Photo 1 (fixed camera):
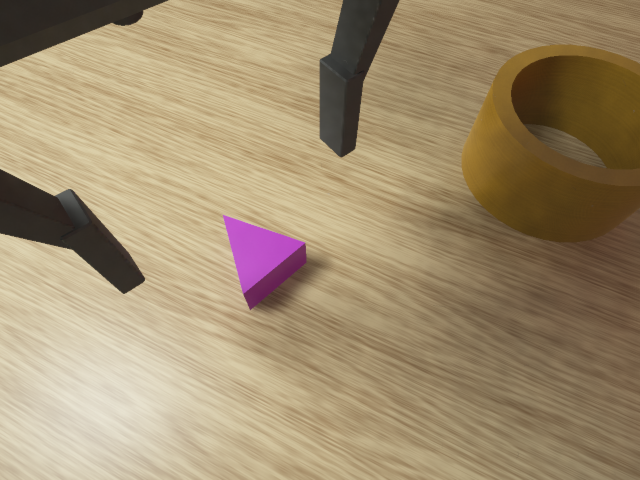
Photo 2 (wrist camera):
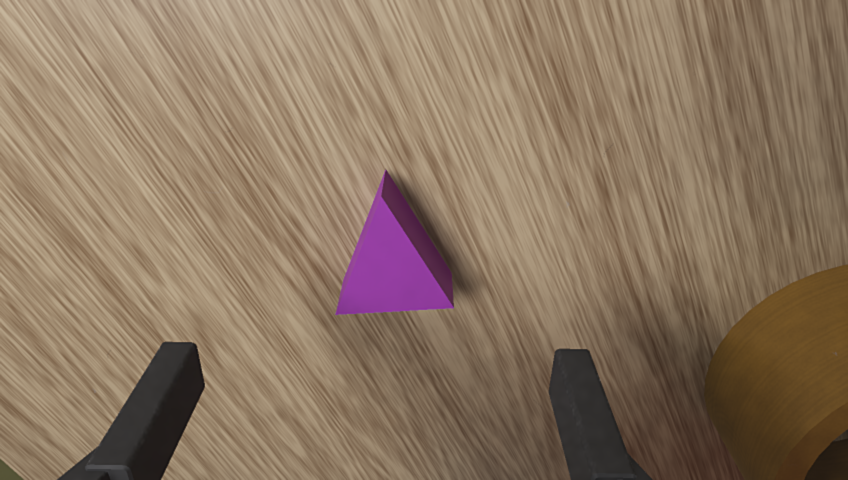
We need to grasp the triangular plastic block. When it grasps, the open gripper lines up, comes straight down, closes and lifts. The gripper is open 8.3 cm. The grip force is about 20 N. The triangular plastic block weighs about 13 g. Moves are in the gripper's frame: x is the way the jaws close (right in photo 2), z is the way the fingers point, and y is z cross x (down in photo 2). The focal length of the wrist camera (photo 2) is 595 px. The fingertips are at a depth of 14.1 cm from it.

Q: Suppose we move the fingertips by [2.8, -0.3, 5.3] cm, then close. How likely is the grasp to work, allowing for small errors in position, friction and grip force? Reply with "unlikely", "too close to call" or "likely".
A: likely

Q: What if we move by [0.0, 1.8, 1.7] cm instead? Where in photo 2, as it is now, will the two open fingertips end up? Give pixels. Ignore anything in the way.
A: [233, 373] and [531, 378]

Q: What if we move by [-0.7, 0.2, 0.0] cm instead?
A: [173, 371] and [519, 377]
